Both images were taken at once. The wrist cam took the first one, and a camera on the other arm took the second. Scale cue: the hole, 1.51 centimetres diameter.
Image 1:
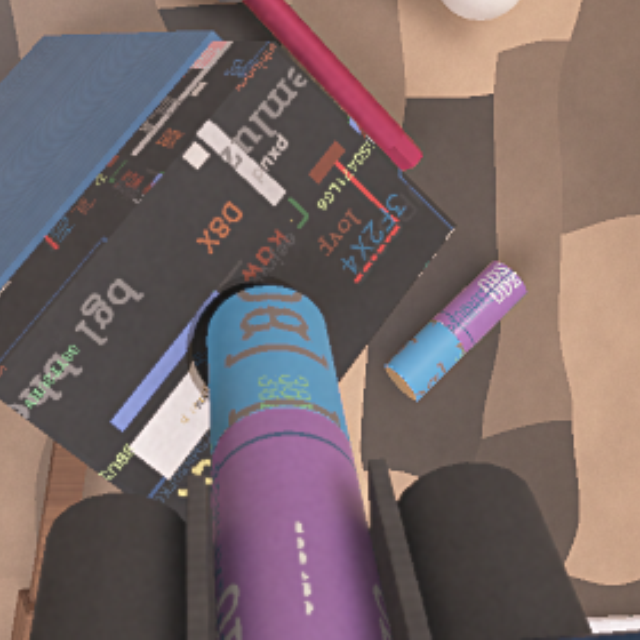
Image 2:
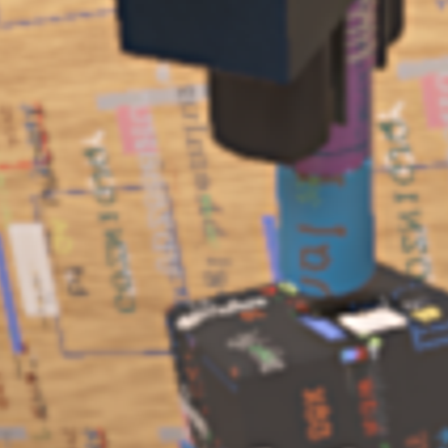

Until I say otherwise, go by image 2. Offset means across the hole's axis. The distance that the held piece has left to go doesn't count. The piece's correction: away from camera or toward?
Toward the camera.
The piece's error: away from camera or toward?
Away from the camera.
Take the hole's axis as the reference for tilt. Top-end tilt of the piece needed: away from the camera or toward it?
The top end needs tilting 26° away from the camera.
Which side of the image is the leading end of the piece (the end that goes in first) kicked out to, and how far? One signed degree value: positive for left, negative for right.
6°
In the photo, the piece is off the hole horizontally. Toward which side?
The left side
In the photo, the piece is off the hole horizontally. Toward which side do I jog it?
The right side
